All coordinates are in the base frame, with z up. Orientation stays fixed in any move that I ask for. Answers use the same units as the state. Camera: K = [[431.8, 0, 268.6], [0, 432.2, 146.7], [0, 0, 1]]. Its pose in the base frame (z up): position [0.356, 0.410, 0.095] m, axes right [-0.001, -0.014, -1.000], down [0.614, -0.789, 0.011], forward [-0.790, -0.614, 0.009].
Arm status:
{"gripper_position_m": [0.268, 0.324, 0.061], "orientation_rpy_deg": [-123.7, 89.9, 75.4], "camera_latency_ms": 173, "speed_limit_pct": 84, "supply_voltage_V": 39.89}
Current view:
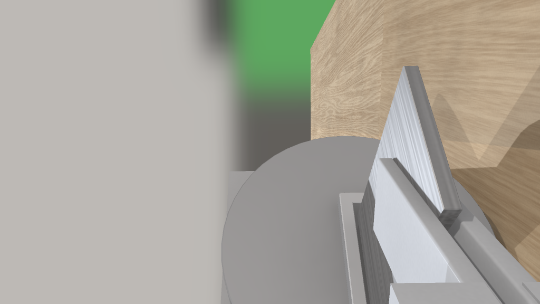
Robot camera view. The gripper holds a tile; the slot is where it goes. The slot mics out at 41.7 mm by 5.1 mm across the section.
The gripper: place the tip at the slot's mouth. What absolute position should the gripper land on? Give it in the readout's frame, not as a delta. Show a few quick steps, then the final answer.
Now at [0.268, 0.324, 0.061]
Move by [-0.007, -0.001, 0.000]
x: 0.268 - 0.007 = 0.261
y: 0.324 - 0.001 = 0.323
z: 0.061 + 0.000 = 0.061
So: [0.261, 0.323, 0.061]

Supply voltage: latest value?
39.89 V
